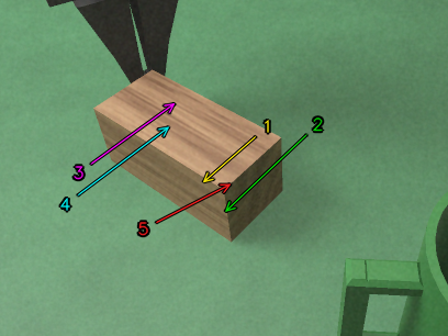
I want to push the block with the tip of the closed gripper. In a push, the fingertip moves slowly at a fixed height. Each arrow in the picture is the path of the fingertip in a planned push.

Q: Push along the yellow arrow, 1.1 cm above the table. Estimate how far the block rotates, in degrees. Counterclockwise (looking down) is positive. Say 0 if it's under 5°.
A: -40
